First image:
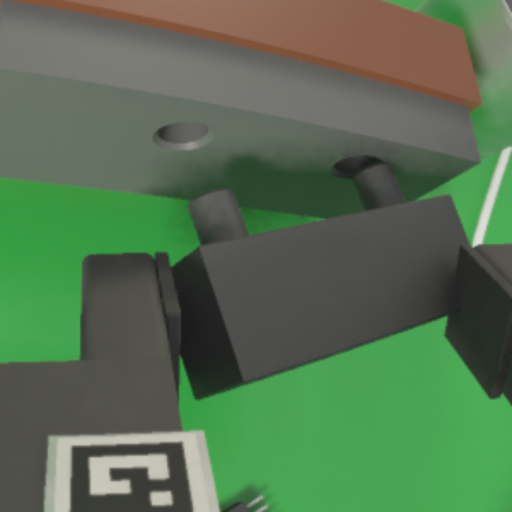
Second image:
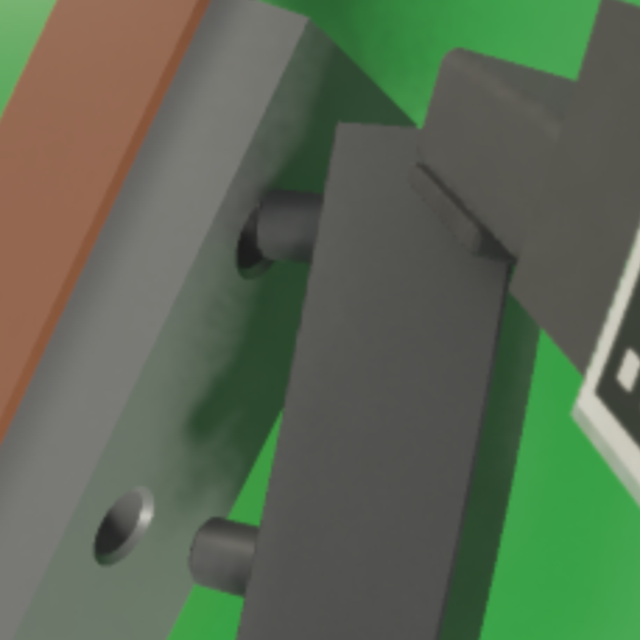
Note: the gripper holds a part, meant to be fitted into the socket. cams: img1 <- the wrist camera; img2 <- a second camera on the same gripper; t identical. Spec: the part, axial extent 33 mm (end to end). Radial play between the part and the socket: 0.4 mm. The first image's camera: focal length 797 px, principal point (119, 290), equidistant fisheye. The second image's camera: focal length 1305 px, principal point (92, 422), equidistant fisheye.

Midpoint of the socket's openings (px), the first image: (276, 152)
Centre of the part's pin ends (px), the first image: (296, 181)
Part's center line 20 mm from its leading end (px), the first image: (332, 280)
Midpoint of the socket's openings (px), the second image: (193, 383)
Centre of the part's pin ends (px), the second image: (238, 386)
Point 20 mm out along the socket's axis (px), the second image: (326, 455)
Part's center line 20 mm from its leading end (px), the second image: (393, 413)
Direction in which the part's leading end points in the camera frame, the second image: [-0.82, -0.16, 0.55]
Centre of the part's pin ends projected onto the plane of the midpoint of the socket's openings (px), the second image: (194, 363)
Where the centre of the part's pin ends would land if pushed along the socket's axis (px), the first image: (292, 149)
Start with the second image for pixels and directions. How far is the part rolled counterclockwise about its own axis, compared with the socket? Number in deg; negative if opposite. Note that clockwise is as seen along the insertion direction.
0.6
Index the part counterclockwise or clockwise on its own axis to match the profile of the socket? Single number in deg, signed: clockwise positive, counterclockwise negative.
0.6
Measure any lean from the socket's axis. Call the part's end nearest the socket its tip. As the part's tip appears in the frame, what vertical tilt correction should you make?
Tip tilted up
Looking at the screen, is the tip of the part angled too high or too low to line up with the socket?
Too low
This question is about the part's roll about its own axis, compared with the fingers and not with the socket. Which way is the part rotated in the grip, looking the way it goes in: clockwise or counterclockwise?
clockwise
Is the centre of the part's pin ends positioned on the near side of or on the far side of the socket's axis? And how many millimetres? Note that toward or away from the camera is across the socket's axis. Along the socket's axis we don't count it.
2.2 mm to the near side
